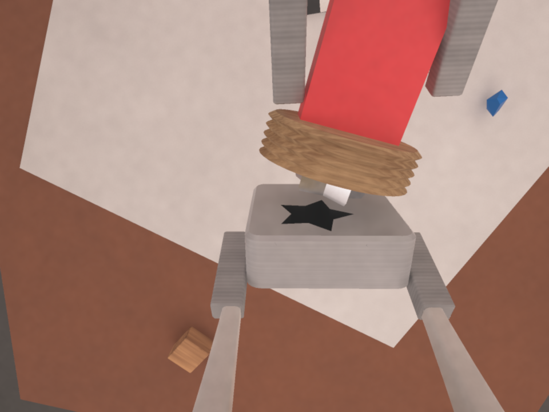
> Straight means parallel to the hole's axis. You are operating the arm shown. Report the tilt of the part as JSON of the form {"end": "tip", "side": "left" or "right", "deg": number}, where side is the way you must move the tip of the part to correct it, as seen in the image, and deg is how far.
{"end": "tip", "side": "right", "deg": 15}
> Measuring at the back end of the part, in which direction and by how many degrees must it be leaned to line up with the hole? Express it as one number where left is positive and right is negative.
+15°
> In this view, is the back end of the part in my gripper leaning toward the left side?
No
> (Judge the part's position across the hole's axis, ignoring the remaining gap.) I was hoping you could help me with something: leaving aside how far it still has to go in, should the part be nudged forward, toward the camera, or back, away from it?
forward
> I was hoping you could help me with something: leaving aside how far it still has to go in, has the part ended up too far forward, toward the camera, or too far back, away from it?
back
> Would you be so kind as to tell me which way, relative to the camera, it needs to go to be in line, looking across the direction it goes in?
Toward the camera
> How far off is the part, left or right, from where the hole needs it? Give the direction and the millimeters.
3.8 mm right
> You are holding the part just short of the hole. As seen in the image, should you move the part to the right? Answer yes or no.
No
